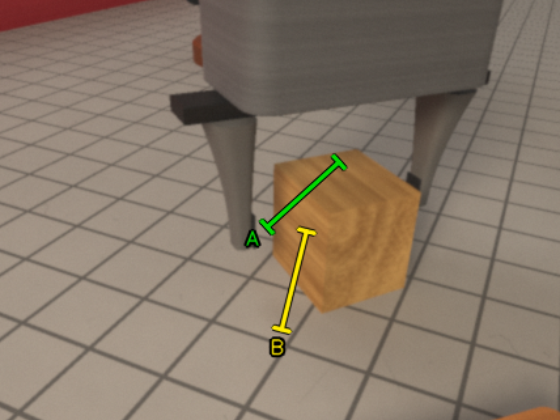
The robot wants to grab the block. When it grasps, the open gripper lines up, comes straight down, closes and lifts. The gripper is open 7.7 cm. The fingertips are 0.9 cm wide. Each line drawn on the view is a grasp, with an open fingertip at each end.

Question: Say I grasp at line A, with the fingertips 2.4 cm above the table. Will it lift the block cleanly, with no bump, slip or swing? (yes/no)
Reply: no
